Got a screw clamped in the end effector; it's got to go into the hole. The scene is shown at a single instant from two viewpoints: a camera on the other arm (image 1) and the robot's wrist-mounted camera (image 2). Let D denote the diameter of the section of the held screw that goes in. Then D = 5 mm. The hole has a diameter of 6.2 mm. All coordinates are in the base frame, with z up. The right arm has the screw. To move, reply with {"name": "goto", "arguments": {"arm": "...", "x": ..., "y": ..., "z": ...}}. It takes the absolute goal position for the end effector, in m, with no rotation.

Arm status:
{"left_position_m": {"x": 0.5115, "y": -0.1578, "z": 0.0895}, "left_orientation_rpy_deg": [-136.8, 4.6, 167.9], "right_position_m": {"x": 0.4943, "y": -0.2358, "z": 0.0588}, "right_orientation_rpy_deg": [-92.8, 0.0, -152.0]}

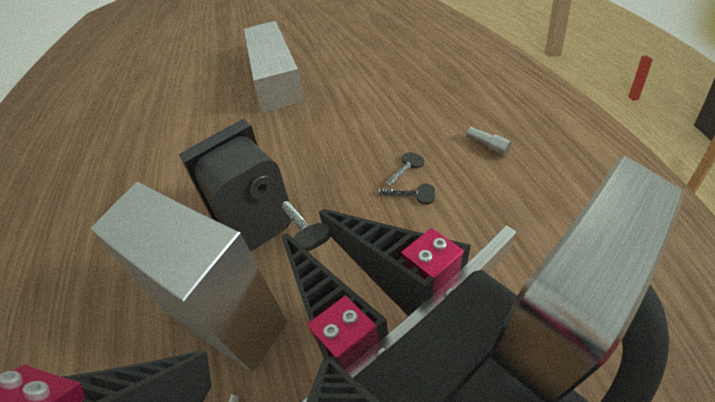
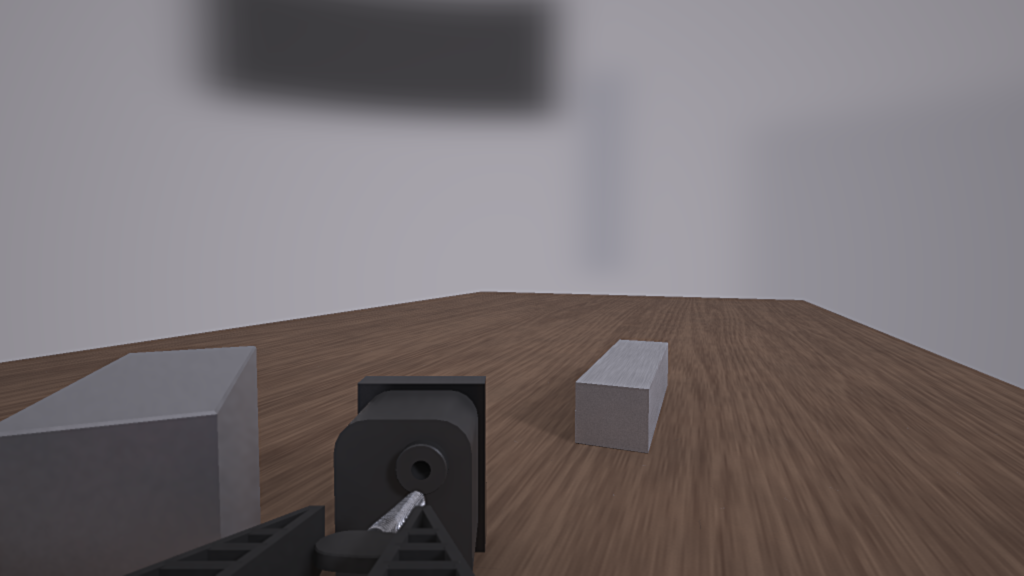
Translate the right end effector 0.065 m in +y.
{"name": "goto", "arguments": {"arm": "right", "x": 0.4943, "y": -0.1708, "z": 0.0588}}
